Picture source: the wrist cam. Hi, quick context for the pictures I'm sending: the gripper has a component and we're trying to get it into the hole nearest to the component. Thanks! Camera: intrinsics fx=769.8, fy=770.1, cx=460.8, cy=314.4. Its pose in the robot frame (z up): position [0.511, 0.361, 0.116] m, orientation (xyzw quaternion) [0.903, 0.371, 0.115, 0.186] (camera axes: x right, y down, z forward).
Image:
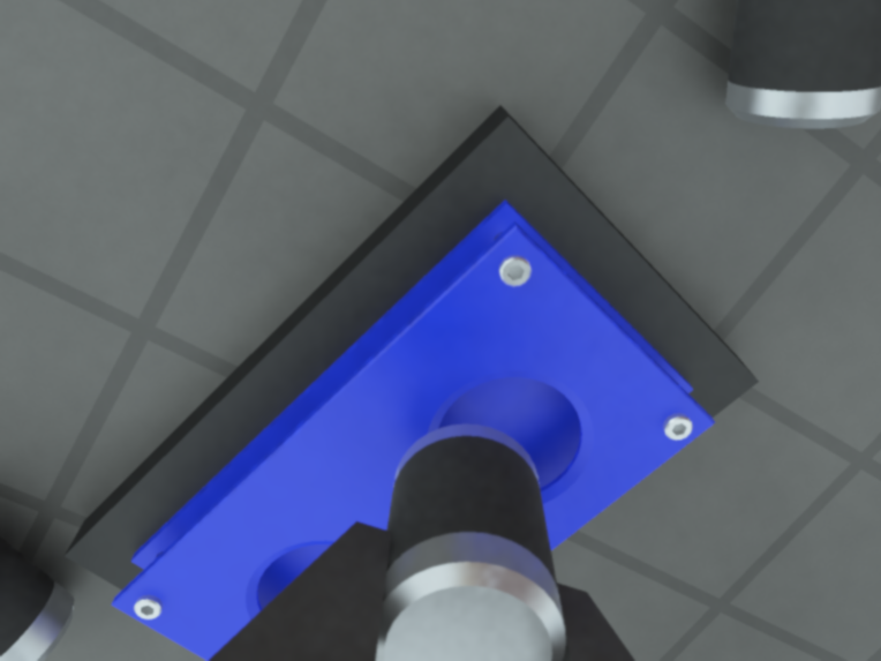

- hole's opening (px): [510, 444]
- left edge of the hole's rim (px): [437, 457]
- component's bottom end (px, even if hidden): [466, 482]
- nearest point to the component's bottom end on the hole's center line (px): [517, 475]
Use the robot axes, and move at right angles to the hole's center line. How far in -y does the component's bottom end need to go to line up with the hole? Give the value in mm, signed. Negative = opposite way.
-7.3
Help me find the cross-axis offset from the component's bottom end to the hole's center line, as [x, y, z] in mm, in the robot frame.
[5.7, 7.3, 0.0]
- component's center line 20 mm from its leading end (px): [467, 551]
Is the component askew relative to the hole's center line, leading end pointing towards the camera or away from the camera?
away
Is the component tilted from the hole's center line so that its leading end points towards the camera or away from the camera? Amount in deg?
6° away
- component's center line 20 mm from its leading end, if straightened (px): [475, 562]
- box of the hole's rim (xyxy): [437, 380, 583, 503]
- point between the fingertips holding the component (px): [465, 571]
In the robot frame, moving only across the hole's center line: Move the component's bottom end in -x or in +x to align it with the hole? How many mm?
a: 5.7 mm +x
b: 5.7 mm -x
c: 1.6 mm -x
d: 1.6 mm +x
a
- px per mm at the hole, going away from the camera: 4.3
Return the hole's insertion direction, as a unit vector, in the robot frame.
[0.00, 0.00, -1.00]
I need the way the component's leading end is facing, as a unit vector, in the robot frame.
[0.12, -0.02, -0.99]
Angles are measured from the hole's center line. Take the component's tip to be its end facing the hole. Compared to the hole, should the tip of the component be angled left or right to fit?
Left.
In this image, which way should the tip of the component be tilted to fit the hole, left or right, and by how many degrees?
Left, 3 degrees
